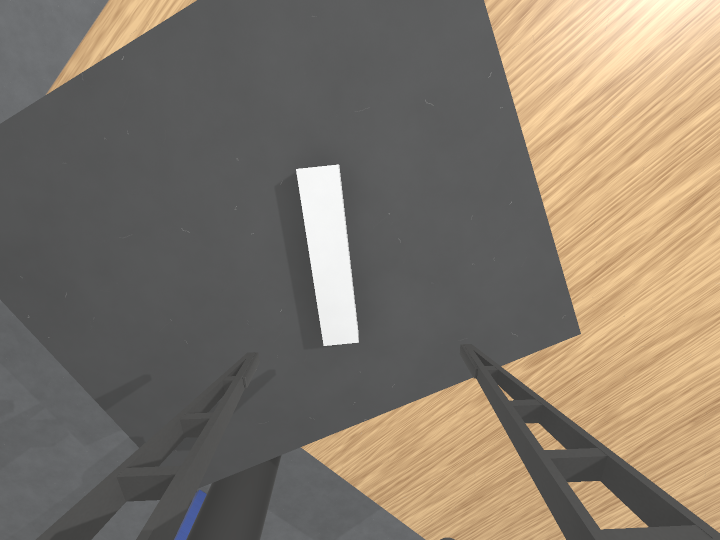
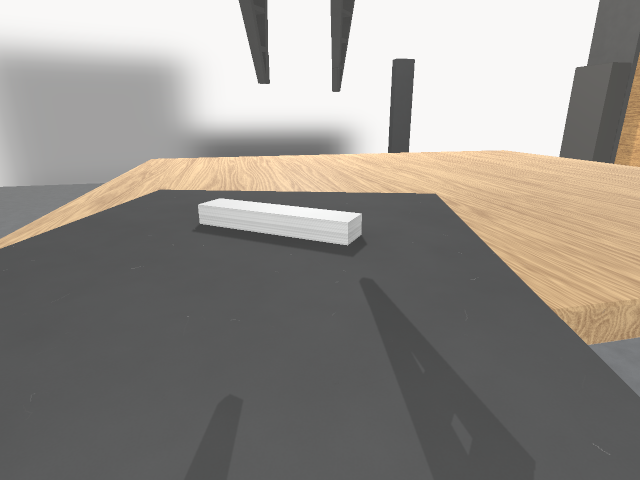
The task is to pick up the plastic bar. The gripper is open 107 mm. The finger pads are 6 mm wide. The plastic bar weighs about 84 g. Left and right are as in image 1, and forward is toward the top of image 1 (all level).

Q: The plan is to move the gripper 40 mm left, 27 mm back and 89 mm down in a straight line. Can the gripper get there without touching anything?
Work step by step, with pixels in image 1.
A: Path of the gripper's tip: (359, 353) to (310, 321)
Height above the table: 121 mm to 32 mm
Nothing is in the way.
Answer: Yes
